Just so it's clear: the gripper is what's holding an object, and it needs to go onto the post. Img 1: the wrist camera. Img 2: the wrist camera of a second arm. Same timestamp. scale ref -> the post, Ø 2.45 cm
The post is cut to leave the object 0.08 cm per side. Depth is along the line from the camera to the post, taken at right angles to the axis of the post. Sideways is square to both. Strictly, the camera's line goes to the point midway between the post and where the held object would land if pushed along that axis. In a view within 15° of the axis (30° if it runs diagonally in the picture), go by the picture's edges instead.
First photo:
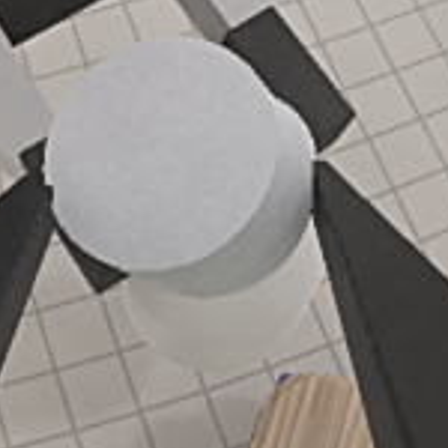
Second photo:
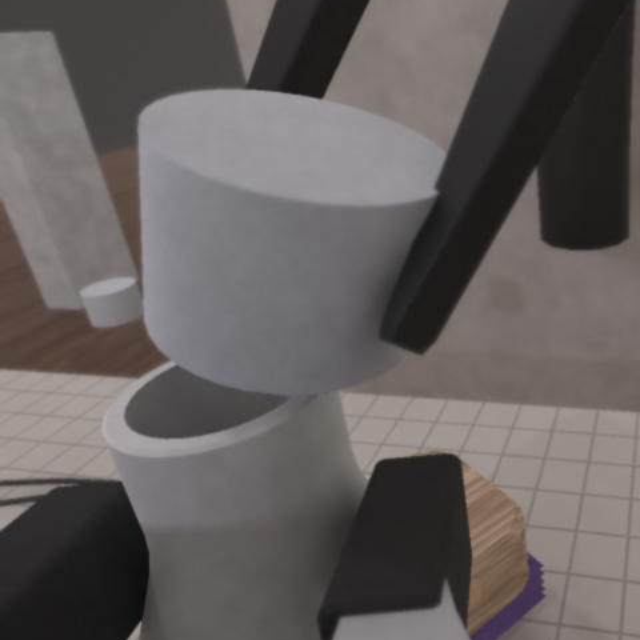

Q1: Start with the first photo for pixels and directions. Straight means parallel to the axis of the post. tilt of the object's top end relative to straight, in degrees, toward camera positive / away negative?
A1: +8°
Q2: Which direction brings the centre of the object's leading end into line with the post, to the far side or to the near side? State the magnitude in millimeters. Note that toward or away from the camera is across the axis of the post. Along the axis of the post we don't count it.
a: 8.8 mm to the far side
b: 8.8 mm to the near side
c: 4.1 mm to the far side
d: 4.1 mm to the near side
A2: a
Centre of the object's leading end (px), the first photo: (210, 193)
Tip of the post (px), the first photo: (235, 157)
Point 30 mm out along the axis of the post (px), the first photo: (248, 61)
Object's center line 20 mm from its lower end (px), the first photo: (160, 152)
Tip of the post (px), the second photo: (223, 384)
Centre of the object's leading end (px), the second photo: (293, 310)
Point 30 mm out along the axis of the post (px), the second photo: (141, 121)
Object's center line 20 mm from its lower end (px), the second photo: (310, 153)
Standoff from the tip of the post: 6.6 mm
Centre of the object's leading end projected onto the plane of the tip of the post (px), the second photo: (304, 358)
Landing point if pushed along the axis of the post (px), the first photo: (208, 209)
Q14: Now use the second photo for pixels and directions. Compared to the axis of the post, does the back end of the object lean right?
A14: Yes
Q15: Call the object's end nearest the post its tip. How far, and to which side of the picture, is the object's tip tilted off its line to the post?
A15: 14° to the left
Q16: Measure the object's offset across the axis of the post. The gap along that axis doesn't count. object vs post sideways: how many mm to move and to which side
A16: 9.3 mm, left
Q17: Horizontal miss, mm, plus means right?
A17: 9.3 mm
